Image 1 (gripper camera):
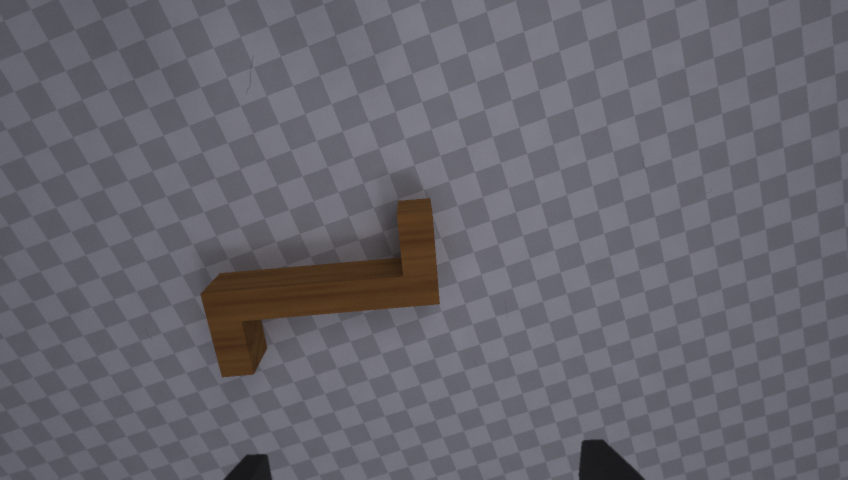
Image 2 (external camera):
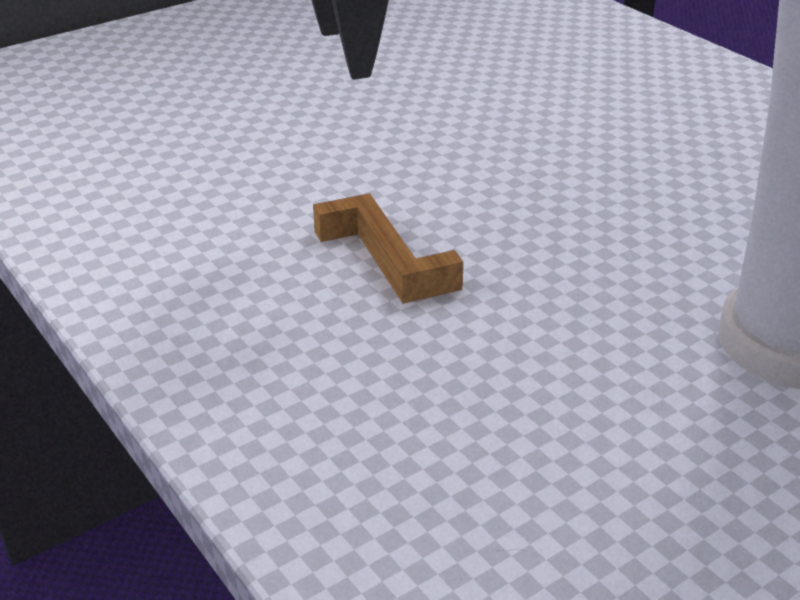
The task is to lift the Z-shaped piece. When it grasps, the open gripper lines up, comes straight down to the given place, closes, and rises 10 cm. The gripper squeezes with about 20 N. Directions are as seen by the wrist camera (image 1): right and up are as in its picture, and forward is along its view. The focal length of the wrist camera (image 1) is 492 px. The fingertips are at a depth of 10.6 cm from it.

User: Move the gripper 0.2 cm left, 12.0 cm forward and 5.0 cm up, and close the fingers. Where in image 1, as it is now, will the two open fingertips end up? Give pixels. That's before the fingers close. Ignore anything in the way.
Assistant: (348, 239) and (493, 233)

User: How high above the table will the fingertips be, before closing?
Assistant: 0.3 cm

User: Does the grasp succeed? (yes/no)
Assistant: yes
